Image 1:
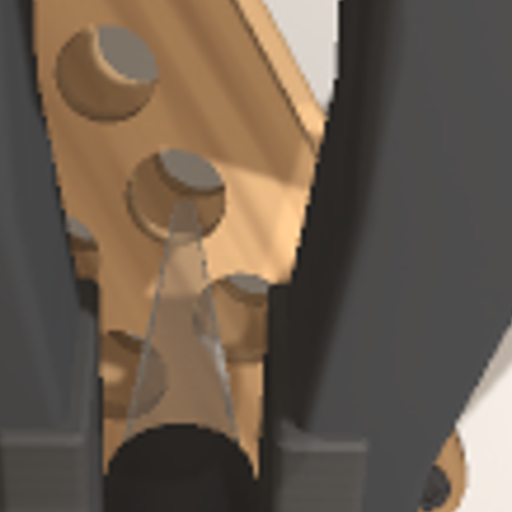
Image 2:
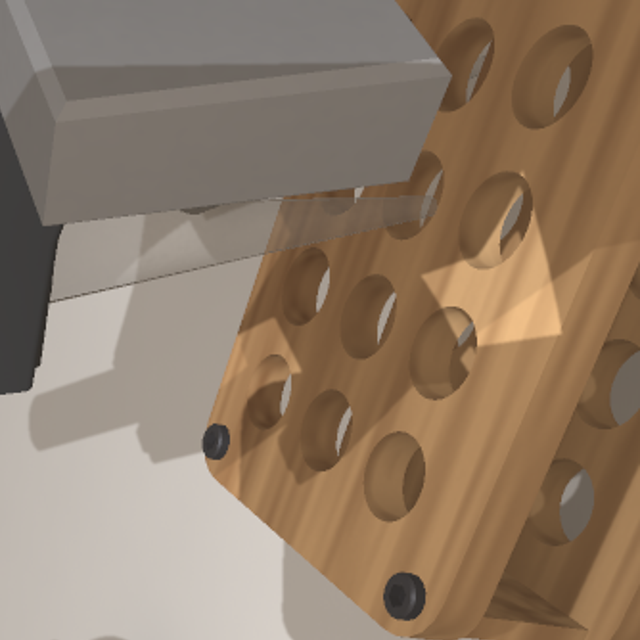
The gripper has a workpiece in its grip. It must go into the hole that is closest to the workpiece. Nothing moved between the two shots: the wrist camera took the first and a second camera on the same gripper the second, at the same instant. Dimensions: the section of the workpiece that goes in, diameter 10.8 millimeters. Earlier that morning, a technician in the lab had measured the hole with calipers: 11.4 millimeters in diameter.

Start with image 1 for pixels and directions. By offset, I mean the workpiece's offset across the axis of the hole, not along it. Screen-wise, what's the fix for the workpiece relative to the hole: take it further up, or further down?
Take it further down on the screen.
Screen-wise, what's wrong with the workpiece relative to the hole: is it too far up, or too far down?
It's too far up on the screen.
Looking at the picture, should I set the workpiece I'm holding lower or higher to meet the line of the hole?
lower
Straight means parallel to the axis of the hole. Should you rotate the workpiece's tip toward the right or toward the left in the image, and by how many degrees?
Toward the right, 6°
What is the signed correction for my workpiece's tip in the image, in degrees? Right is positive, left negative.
6°
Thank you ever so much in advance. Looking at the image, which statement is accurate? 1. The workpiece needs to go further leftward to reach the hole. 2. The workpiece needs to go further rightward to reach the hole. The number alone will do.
1
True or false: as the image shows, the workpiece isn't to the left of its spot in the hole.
True
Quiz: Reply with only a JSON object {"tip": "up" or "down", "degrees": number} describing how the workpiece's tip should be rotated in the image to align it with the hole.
{"tip": "down", "degrees": 17}
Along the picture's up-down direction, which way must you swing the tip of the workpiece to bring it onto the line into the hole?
Downward
